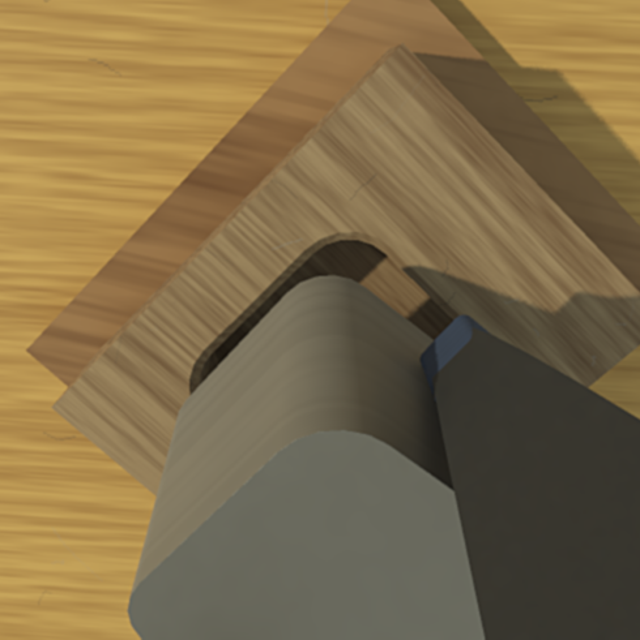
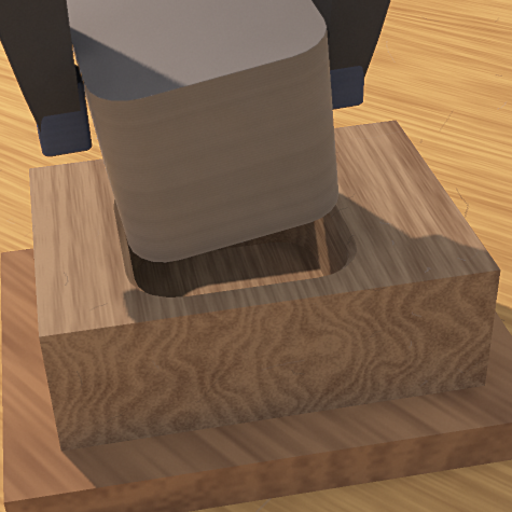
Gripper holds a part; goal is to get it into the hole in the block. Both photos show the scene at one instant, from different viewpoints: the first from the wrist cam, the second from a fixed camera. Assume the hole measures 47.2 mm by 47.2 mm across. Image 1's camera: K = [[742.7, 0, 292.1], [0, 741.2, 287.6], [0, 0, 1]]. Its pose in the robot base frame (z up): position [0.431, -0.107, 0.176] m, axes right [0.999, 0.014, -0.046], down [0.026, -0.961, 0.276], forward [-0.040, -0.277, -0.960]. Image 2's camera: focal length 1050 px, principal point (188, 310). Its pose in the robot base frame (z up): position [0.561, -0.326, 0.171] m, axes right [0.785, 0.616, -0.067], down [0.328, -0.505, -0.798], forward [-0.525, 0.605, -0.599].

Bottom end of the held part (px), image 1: (336, 420)
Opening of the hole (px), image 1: (348, 389)
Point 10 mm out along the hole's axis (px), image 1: (349, 411)
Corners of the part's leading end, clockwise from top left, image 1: (323, 254), (521, 409), (347, 553), (156, 431)
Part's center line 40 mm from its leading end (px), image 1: (346, 607)
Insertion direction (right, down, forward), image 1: [0.05, -0.28, 0.96]
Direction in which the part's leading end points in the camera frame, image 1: [0.02, -0.45, 0.89]
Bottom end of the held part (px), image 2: (216, 175)
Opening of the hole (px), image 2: (229, 223)
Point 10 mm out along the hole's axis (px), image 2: (227, 185)
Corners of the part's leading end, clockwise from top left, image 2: (98, 144), (285, 92), (350, 211), (137, 272)
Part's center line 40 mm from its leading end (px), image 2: (187, 16)
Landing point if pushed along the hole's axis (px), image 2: (219, 222)
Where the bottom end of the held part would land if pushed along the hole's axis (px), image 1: (335, 392)

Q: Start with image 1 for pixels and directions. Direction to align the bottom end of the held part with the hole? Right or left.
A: Right

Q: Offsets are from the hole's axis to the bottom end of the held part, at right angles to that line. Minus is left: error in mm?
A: -2.5 mm

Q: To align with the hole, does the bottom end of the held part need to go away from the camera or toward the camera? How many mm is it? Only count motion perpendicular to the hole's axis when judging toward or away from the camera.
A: Toward, 0.6 mm

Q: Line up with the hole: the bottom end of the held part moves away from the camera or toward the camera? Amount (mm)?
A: Toward, 0.6 mm

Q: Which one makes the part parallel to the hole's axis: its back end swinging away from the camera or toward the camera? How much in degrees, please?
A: Toward, 11°

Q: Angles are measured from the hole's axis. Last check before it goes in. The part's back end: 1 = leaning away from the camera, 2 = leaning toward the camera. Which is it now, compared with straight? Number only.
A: 1

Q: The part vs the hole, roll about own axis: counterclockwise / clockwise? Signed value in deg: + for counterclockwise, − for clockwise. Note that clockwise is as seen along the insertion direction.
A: +4

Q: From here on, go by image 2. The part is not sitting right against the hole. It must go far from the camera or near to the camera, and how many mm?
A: Near to the camera, by 0.9 mm.

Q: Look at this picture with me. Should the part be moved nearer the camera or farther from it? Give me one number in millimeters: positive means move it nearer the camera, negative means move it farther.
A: +0.9 mm

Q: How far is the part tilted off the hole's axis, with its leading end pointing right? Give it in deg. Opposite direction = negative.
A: +5

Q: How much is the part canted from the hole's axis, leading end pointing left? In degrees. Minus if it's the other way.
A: -5
